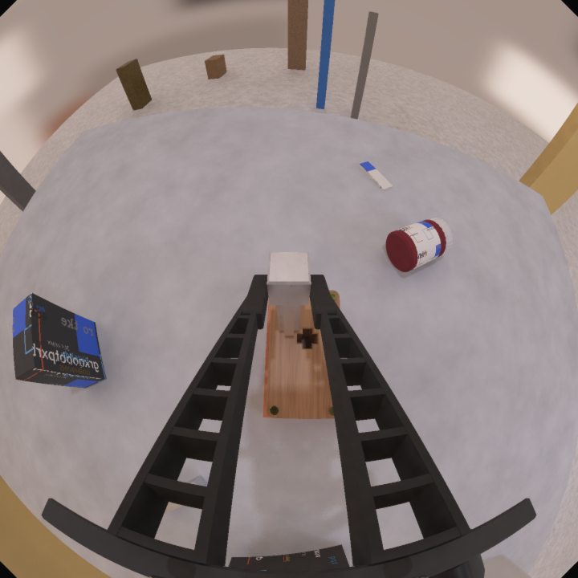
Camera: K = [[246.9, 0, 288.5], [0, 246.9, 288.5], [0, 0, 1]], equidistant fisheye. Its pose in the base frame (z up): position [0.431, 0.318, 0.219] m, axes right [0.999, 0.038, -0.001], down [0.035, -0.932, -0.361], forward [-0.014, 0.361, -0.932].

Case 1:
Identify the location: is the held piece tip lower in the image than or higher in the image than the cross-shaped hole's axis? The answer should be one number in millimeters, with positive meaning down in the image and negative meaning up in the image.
-7

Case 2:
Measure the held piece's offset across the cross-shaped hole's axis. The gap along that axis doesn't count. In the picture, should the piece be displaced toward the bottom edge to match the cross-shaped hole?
Yes

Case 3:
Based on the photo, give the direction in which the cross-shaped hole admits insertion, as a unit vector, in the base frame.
[0.00, 0.00, -1.00]

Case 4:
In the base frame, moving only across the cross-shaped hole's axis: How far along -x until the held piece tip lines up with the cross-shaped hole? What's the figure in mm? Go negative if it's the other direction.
-13

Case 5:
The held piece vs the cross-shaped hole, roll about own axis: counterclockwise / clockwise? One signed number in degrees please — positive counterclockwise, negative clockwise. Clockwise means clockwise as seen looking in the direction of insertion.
2

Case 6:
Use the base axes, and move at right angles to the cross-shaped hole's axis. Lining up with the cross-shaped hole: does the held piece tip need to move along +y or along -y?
-y

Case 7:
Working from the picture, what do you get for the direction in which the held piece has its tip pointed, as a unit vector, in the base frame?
[0.01, -0.23, -0.97]

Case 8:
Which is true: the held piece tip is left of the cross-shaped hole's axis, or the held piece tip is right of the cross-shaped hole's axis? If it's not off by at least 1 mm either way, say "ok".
Left

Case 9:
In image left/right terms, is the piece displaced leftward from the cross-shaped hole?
Yes

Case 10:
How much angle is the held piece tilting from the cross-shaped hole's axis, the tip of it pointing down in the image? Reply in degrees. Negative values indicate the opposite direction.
13

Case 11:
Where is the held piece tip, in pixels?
[288, 326]

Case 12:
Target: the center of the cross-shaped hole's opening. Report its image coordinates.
[307, 338]

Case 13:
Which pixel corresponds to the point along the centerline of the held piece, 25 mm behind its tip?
[288, 308]

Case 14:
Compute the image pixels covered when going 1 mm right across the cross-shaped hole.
1.4

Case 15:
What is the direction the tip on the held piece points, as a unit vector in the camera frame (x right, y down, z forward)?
[0.00, 0.57, 0.82]

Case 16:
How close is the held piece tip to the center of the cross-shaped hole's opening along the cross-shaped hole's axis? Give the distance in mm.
Unclear when looking along the axis: about 2 to 20 mm. A look from the side would settle it.

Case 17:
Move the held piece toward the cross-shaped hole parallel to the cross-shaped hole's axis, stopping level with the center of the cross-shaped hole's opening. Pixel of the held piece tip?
[289, 328]

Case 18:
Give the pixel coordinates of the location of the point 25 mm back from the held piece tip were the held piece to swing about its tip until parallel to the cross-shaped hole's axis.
[288, 317]

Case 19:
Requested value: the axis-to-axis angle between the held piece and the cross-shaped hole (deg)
13
